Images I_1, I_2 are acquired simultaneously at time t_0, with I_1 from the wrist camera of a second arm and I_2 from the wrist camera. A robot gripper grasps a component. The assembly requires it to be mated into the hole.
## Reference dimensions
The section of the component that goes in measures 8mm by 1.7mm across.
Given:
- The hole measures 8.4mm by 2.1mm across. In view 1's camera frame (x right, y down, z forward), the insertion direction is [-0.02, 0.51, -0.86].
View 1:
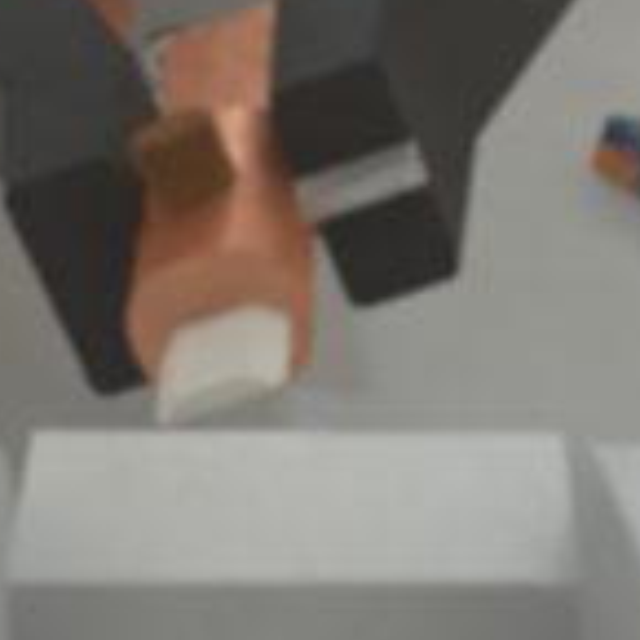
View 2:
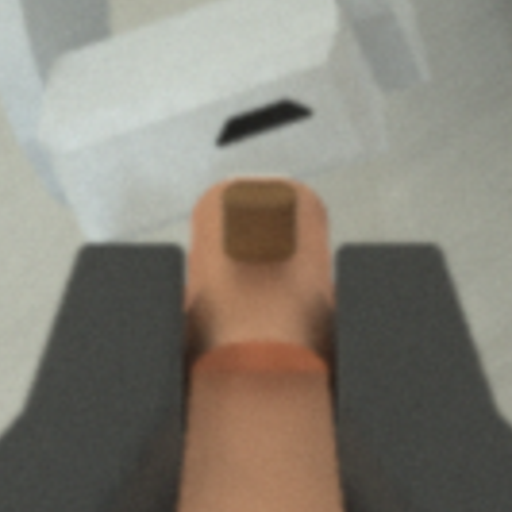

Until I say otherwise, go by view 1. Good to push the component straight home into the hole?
No. Turn the component 21 degrees counterclockwise, as seen from its tail end. Then slide it straight in.

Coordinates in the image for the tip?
(215, 397)

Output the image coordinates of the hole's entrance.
(204, 496)

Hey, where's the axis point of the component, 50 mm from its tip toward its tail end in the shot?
(243, 52)

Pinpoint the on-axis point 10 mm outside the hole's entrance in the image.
(212, 403)

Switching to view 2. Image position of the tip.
(259, 181)

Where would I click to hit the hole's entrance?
(261, 120)

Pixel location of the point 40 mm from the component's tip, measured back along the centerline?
(260, 502)

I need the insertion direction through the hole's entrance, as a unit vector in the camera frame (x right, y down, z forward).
[0.00, -0.35, 0.94]

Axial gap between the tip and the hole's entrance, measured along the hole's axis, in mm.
10.5 mm

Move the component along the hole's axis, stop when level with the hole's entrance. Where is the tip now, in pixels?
(259, 119)

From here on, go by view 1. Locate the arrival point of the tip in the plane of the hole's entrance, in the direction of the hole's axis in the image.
(207, 493)
